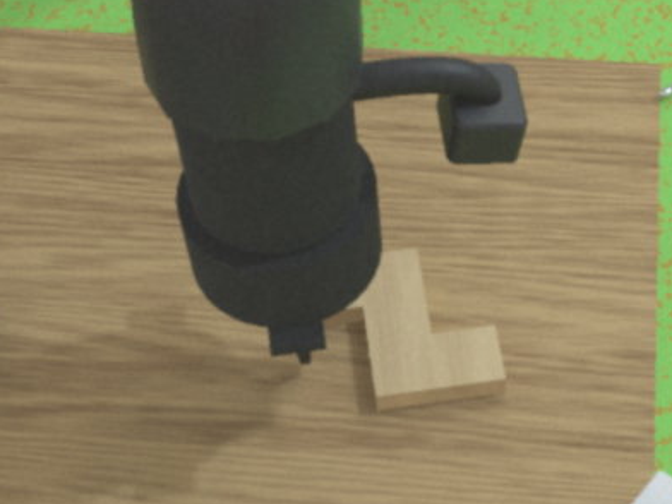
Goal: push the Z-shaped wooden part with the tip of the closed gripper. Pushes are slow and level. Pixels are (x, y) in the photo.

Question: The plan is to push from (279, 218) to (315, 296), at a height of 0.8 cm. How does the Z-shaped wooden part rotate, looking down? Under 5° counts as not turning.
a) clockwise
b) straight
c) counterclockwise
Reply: c
